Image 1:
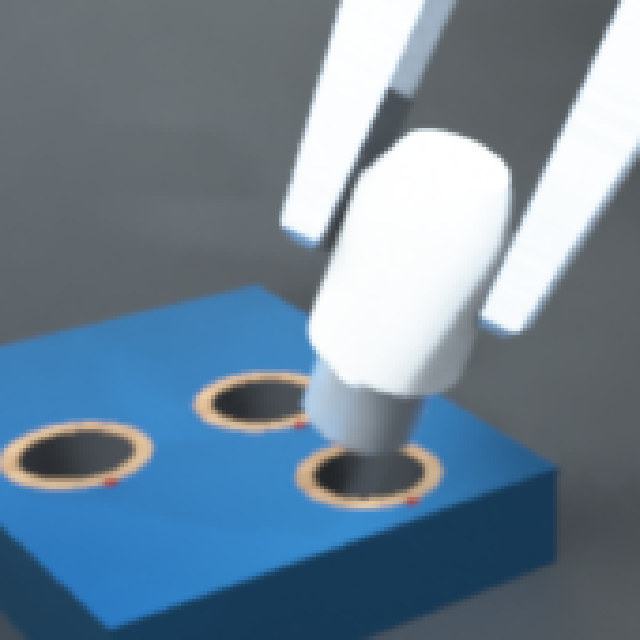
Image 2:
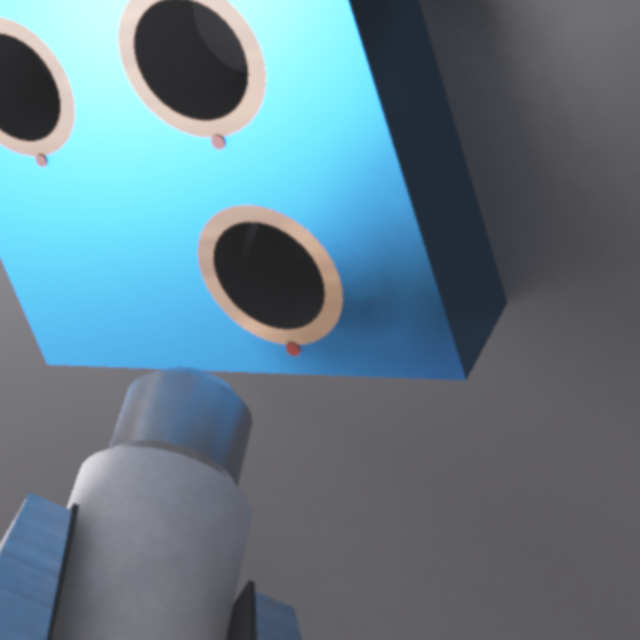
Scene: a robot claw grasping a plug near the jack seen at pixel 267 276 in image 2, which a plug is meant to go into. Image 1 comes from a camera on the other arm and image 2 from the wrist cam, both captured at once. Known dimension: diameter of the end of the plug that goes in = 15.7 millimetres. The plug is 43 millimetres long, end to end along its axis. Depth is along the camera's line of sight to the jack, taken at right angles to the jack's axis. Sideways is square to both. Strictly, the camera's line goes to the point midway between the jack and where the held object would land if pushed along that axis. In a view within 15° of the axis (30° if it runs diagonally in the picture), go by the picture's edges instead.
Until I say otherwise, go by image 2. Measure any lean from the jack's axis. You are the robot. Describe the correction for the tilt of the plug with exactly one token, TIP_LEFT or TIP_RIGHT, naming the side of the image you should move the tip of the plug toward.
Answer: TIP_RIGHT

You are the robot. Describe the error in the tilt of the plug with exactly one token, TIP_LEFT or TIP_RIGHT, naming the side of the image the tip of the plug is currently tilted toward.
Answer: TIP_LEFT

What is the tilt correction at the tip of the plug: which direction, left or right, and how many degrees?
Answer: Right, 21°

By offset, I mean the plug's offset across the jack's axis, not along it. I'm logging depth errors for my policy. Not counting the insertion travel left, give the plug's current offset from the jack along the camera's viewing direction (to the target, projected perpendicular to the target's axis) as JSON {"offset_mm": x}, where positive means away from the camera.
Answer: {"offset_mm": 11}

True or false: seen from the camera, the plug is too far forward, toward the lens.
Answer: False

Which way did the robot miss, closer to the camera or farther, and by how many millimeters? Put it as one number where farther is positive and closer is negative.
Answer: +11 mm

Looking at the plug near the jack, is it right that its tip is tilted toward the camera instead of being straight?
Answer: Yes

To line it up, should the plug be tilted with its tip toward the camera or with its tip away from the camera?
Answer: Tilt it 3° with its tip away from the camera.

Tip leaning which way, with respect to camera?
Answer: Toward the camera.
